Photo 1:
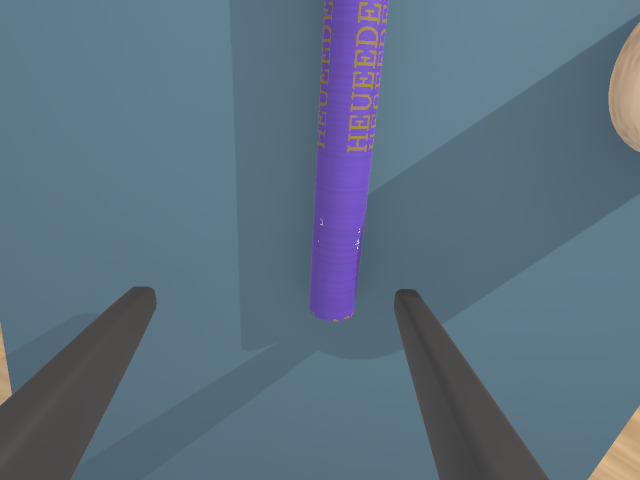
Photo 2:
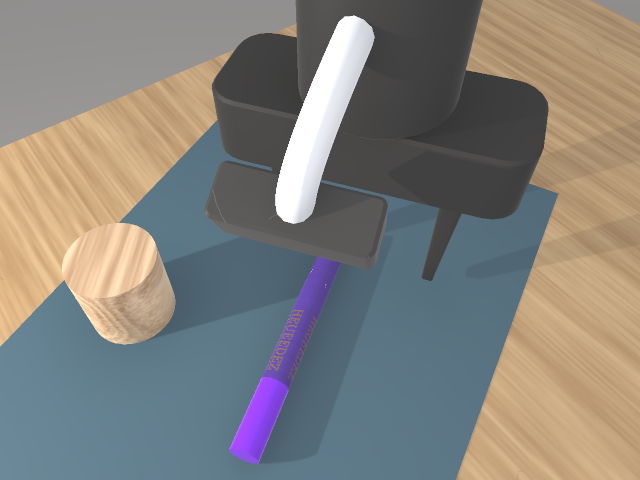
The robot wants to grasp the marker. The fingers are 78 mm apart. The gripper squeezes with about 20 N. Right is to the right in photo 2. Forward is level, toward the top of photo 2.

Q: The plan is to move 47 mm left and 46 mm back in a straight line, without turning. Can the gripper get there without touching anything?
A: Yes
